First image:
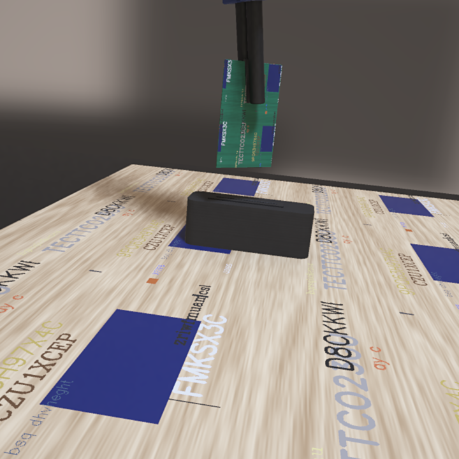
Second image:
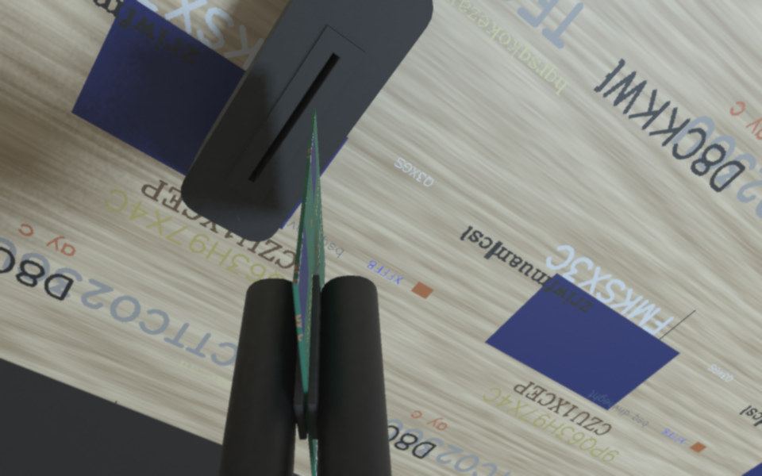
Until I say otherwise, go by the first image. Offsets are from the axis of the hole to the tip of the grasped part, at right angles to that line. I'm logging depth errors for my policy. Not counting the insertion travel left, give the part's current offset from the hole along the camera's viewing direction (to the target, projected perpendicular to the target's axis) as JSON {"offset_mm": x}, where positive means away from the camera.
{"offset_mm": -14}
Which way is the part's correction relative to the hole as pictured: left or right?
Right
